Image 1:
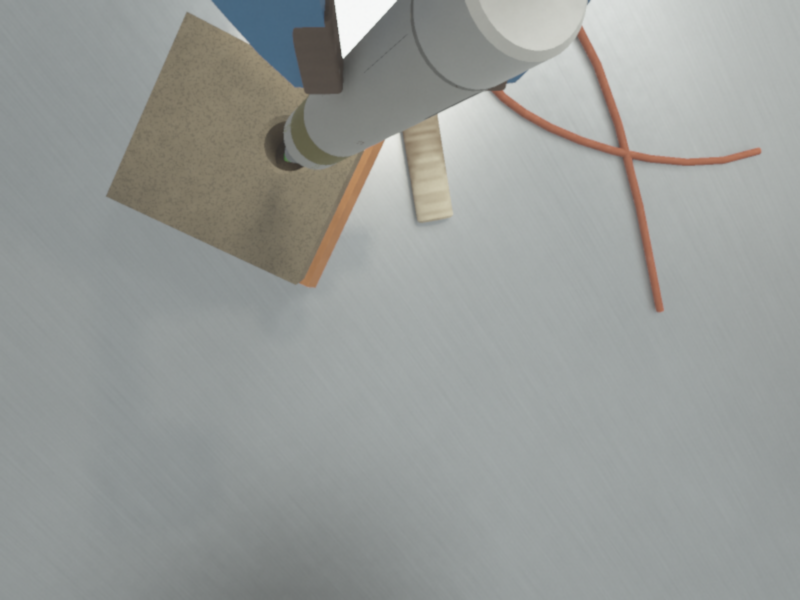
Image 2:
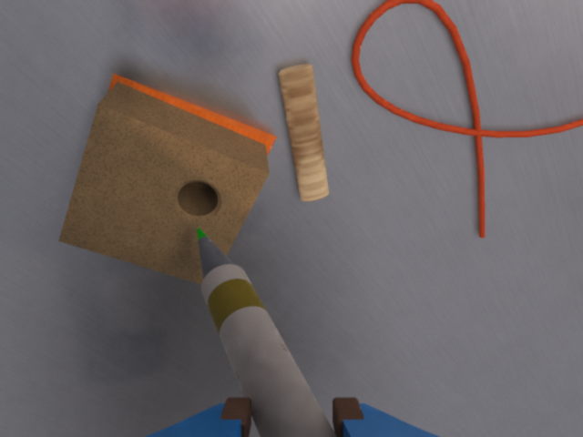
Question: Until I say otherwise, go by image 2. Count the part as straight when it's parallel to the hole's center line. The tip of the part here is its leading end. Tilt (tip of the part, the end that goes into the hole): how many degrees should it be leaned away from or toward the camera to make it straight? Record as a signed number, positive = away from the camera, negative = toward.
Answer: -4.8°
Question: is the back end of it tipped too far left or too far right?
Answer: right
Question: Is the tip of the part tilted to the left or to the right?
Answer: The tip is tilted to the left.
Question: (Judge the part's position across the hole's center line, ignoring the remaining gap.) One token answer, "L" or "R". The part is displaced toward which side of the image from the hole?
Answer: R
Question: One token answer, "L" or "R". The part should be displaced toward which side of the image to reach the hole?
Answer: L
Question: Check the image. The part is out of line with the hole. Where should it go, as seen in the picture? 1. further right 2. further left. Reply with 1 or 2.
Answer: 2
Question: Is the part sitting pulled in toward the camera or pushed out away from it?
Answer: Pushed out away from the camera, 6.6 mm.
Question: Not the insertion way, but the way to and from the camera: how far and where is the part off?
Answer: 6.6 mm too far from the camera
